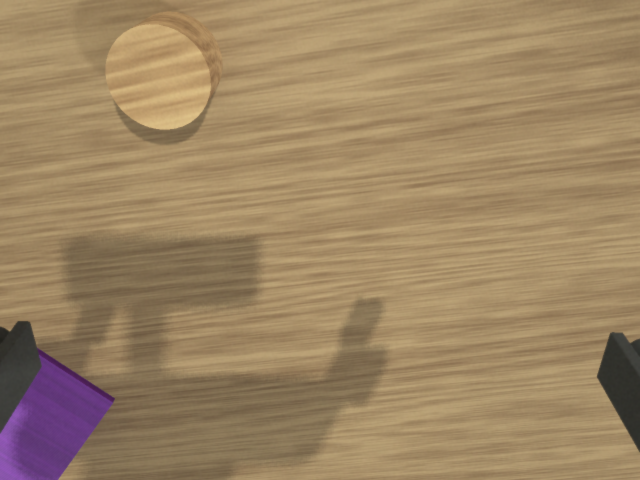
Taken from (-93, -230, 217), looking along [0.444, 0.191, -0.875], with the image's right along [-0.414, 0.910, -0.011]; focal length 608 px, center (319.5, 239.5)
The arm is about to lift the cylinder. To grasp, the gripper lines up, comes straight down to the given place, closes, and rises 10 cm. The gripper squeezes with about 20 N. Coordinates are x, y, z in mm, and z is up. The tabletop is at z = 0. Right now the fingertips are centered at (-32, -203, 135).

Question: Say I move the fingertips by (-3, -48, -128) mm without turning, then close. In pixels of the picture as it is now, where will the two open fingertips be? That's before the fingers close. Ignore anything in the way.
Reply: (56, 49) and (341, 55)

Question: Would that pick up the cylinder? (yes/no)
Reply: yes
